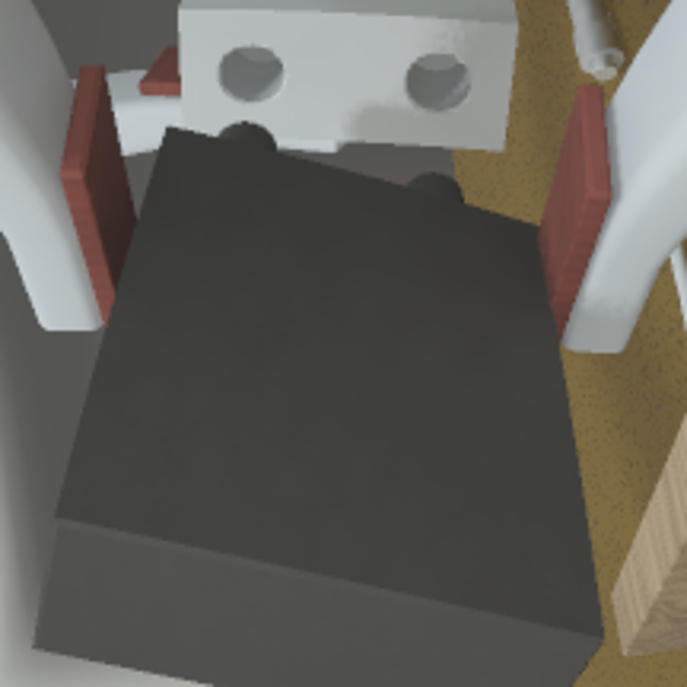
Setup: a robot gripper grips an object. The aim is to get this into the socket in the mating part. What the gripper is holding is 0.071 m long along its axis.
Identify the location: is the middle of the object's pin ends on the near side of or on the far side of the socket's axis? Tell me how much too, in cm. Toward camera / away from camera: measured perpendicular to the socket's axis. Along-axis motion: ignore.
0.64 cm to the far side
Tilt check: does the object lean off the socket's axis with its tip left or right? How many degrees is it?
1° left
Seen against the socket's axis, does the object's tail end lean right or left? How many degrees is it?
1° right
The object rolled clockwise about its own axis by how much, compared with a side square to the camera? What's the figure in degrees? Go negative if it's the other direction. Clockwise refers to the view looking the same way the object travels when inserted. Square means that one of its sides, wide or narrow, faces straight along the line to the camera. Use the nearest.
+14
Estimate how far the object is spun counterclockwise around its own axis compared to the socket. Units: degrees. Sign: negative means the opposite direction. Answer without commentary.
-15
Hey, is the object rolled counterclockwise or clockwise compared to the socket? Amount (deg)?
15° clockwise
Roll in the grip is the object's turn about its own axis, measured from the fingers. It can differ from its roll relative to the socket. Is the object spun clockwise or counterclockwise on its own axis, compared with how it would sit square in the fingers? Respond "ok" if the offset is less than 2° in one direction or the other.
clockwise
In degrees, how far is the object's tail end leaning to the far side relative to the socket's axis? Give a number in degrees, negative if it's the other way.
0
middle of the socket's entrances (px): (345, 78)
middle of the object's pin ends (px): (340, 171)
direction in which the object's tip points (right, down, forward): [0.02, -0.77, 0.64]
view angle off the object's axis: 29°
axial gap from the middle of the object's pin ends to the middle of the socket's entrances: 1.19 cm
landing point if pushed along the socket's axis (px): (345, 125)
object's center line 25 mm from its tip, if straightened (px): (328, 291)
